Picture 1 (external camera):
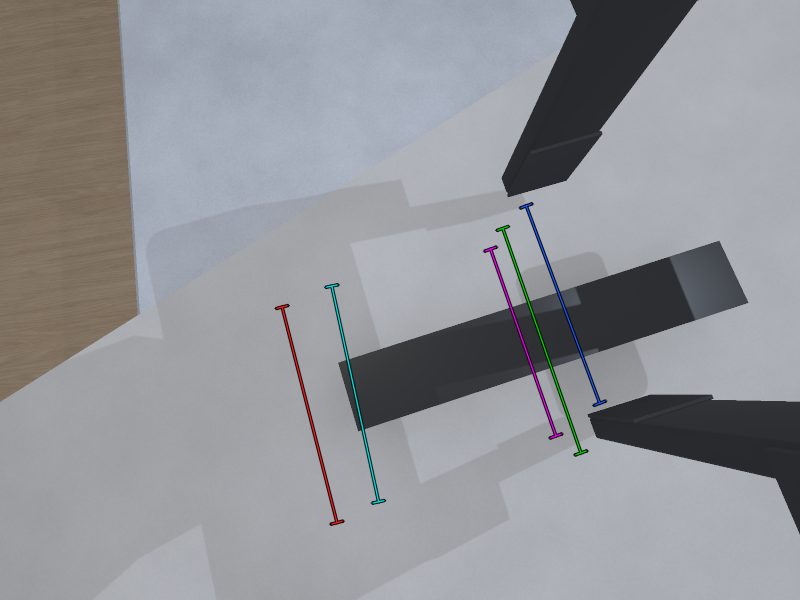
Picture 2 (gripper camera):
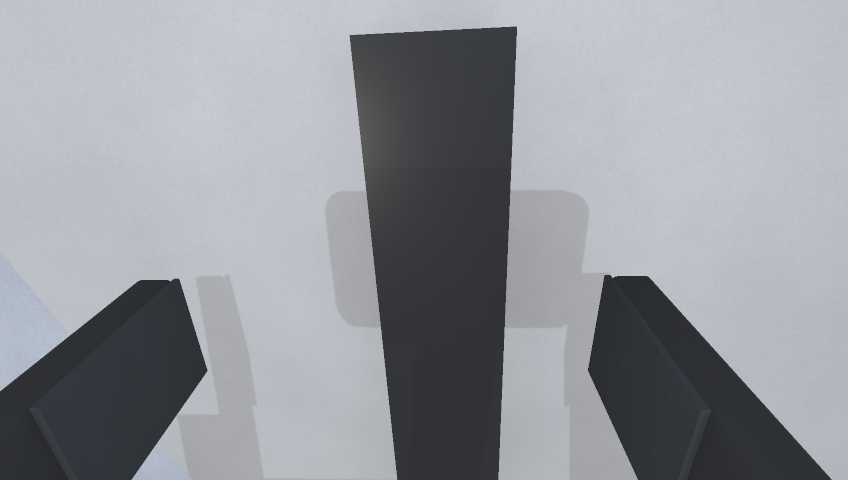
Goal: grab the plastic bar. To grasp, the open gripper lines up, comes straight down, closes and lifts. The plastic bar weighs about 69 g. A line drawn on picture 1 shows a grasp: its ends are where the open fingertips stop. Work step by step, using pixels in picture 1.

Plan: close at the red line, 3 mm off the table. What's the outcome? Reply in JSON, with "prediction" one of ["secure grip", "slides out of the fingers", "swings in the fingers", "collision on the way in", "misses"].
Open fingertips: [282, 307] and [336, 522]
Way in: clear.
Between the pads: nothing. They close 6 mm to the side of it.
Answer: {"prediction": "misses"}
